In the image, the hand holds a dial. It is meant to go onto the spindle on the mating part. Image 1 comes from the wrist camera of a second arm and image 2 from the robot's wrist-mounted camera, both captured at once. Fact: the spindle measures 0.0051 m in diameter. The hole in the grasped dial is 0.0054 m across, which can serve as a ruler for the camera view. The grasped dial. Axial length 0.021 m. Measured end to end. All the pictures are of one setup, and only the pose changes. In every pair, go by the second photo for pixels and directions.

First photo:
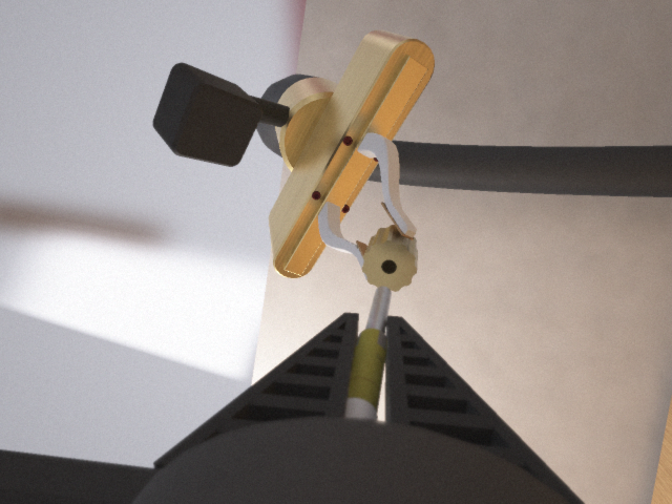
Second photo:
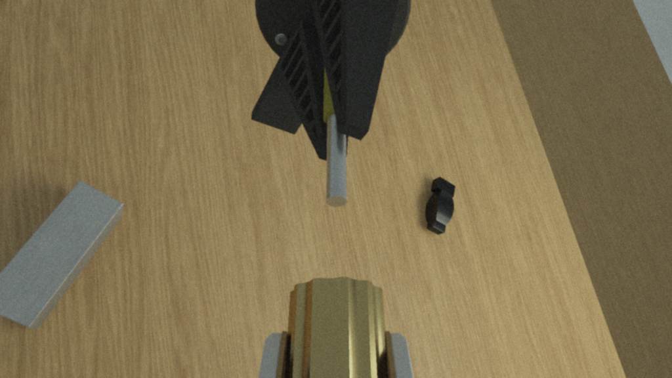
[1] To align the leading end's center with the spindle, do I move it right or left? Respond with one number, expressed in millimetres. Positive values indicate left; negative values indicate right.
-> 0.0

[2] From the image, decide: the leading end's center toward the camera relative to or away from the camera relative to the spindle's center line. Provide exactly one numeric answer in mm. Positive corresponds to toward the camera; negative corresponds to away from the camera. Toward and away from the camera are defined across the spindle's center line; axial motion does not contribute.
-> 0.0

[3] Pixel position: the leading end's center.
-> [336, 293]

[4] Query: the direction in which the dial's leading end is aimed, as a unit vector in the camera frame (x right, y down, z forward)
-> [0.00, -0.84, 0.54]

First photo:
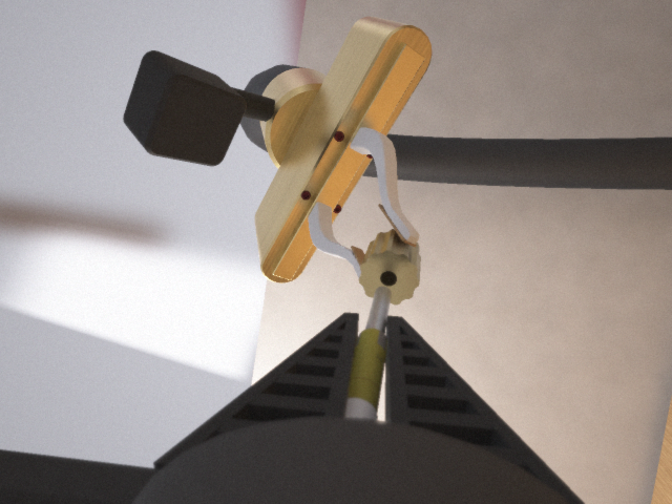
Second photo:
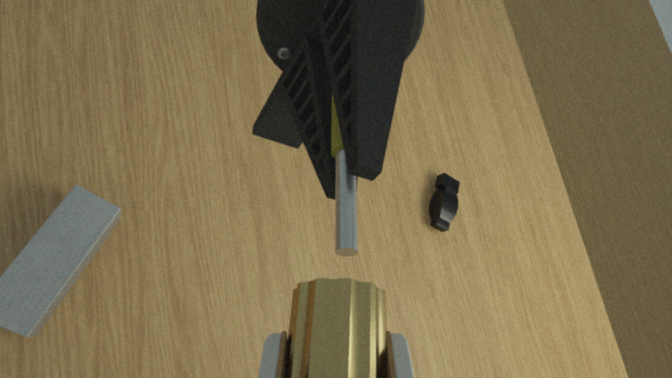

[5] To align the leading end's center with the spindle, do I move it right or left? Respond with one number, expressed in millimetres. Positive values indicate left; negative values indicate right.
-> -1.6

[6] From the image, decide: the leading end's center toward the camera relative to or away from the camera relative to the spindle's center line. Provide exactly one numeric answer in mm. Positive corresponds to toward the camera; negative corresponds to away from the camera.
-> -0.1

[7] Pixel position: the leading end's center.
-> [339, 292]

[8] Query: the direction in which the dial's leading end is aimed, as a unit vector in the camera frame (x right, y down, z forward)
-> [0.05, -0.85, 0.52]

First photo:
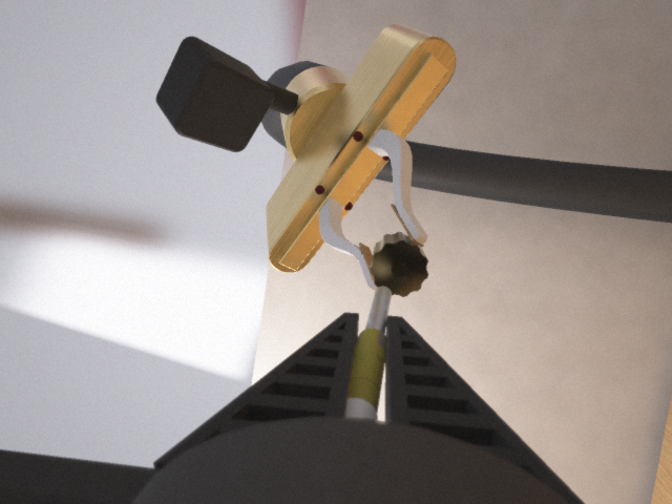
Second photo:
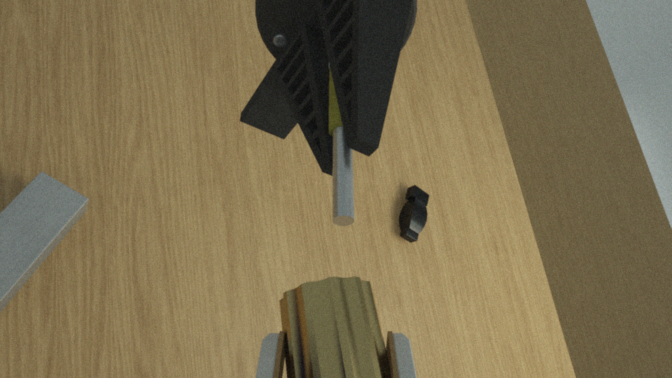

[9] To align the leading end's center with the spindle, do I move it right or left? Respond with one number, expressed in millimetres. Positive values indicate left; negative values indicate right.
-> -3.8

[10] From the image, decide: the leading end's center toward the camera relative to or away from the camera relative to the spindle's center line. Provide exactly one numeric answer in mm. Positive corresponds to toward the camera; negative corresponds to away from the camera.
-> -2.0

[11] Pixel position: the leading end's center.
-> [325, 293]

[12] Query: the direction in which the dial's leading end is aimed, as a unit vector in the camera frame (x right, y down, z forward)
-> [-0.17, -0.84, 0.52]
